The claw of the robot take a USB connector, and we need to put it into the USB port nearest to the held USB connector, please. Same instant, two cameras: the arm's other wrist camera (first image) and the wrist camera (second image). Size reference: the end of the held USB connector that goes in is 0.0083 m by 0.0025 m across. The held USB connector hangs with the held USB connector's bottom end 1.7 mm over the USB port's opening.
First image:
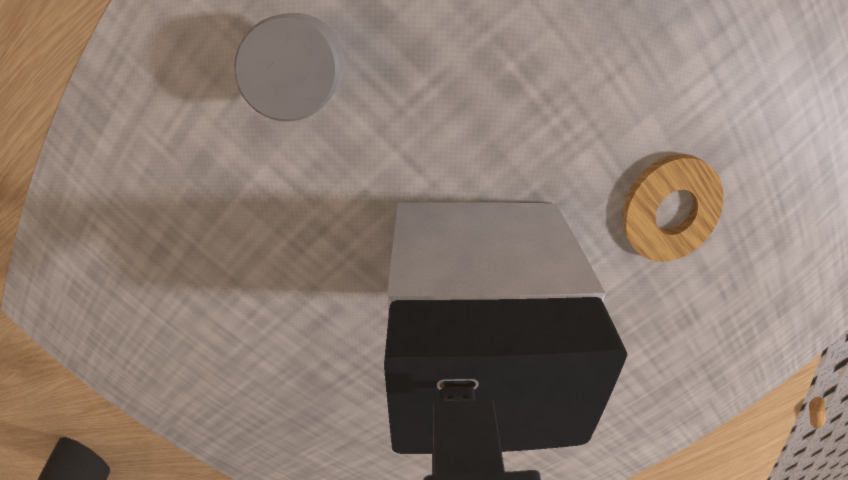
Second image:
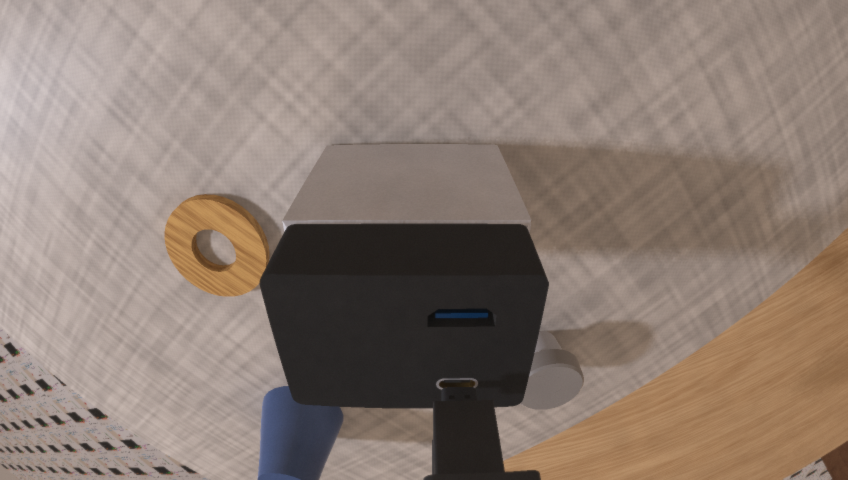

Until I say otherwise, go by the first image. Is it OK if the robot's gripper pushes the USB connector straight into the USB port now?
Yes. It's lined up and straight, so push it straight in.
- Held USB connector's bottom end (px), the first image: (457, 389)
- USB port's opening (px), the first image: (457, 384)
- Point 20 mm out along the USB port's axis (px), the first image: (462, 454)
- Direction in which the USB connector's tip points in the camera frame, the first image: [0.00, -0.51, 0.86]
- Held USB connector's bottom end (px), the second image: (458, 389)
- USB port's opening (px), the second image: (457, 384)
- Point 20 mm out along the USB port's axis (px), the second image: (461, 453)
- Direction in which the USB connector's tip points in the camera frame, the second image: [0.00, -0.52, 0.86]
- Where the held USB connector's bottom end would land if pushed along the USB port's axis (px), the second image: (458, 384)
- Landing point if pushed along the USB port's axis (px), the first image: (456, 384)
